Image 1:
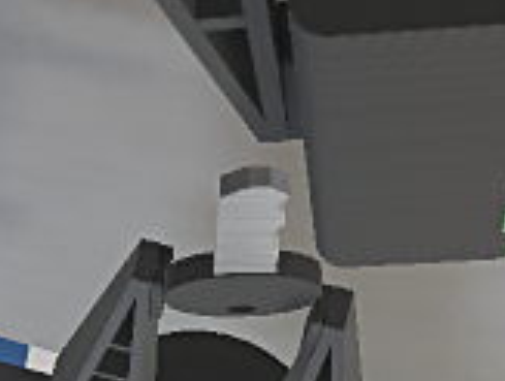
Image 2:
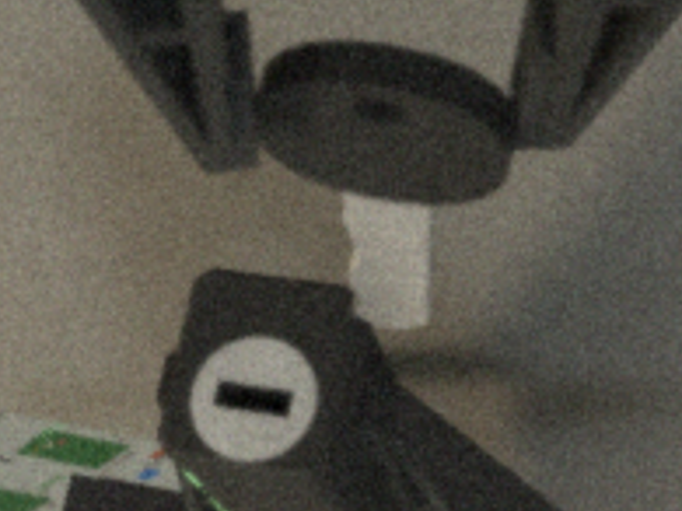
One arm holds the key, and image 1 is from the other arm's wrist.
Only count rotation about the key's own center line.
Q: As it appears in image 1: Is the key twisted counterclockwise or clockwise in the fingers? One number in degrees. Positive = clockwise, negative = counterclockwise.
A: -15
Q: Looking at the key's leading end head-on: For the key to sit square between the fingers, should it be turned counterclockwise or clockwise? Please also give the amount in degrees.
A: Clockwise, 15 degrees
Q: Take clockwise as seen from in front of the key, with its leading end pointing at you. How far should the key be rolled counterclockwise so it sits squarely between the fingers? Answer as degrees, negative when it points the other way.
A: -15
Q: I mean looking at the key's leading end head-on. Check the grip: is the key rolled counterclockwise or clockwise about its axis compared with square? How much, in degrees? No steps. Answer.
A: Counterclockwise, 15 degrees
